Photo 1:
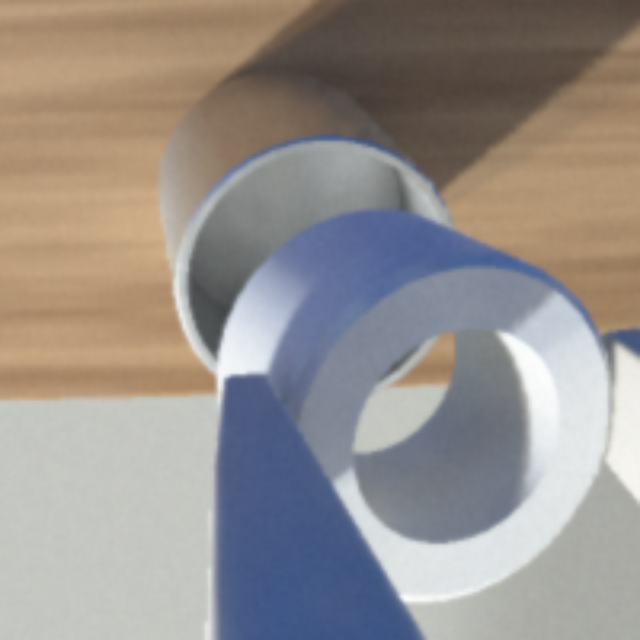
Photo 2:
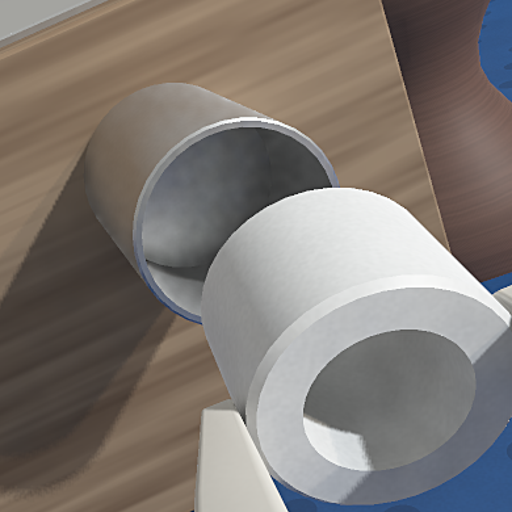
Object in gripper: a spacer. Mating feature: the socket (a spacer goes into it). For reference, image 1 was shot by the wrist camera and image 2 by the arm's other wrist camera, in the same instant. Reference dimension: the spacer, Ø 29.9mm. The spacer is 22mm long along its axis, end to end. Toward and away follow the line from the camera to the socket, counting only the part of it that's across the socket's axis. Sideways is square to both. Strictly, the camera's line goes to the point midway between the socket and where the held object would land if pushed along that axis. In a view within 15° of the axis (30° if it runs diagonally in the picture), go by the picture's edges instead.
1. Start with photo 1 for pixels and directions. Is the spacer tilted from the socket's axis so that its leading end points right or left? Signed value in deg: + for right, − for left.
-11

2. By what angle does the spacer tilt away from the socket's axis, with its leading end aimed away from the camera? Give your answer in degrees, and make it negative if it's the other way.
3

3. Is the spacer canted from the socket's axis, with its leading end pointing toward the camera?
No

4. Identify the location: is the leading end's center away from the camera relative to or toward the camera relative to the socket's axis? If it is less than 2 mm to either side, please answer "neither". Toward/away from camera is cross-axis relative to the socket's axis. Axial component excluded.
neither
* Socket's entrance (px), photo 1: [320, 279]
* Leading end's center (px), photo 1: [368, 363]
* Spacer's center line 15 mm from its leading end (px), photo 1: [428, 413]
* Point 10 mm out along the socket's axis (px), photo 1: [336, 312]
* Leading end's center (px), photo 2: [317, 295]
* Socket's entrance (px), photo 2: [240, 226]
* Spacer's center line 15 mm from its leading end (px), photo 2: [364, 365]
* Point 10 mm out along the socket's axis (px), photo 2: [265, 247]
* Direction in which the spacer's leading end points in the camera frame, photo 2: [-0.07, -0.44, 0.90]
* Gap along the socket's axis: 26 mm
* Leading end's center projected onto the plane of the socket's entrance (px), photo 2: [242, 233]
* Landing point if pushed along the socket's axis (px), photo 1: [321, 269]

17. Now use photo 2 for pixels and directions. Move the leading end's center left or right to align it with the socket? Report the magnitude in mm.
0 mm

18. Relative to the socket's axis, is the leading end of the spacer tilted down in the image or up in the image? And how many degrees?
10 degrees up
